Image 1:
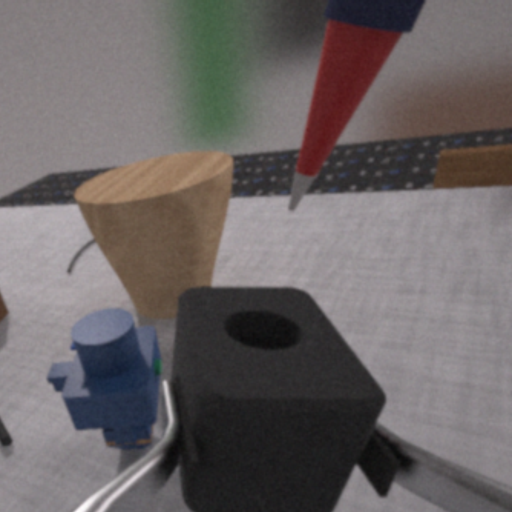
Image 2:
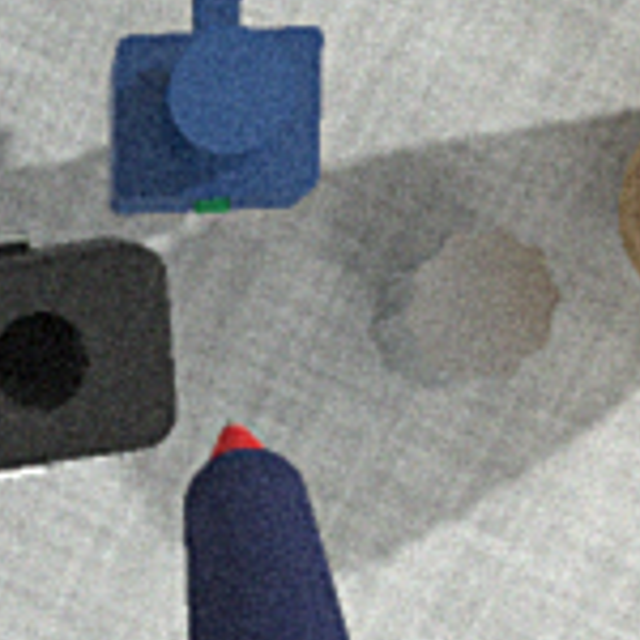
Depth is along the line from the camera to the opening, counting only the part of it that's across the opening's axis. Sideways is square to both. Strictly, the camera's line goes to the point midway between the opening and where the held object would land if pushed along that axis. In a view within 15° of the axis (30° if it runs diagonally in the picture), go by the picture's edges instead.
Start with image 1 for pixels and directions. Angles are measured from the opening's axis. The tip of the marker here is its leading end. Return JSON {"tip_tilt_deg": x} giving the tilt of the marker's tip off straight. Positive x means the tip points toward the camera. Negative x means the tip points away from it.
{"tip_tilt_deg": -6}
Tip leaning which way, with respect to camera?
Away from the camera.
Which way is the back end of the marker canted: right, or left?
It's canted right.
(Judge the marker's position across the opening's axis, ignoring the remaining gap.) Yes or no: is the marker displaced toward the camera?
No
